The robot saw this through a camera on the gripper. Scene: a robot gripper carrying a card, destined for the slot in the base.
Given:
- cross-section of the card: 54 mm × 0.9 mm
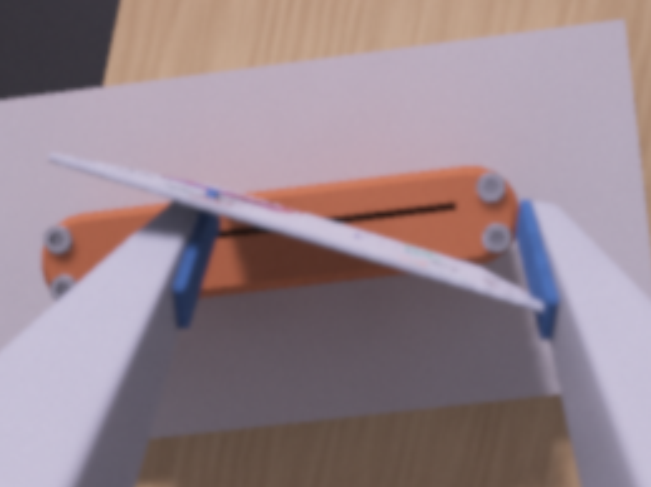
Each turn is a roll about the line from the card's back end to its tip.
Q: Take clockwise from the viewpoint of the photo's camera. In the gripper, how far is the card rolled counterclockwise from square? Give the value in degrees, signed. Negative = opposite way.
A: -15.2
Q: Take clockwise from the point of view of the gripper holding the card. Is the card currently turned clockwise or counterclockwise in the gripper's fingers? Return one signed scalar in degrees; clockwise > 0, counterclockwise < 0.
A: 15.2
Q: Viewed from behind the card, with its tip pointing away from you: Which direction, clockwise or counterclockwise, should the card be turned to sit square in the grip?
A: counterclockwise
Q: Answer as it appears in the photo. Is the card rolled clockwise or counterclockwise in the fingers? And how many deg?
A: clockwise, 15.2 degrees
